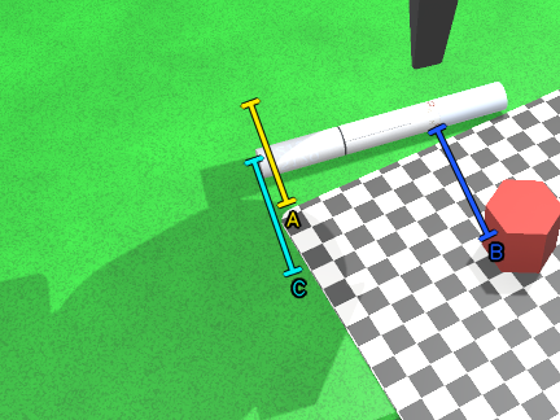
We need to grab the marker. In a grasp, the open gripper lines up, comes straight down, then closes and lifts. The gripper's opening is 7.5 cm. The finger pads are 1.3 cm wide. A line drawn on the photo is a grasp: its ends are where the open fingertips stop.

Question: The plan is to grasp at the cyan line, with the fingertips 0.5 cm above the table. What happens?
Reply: A finger hits the marker on the way in.
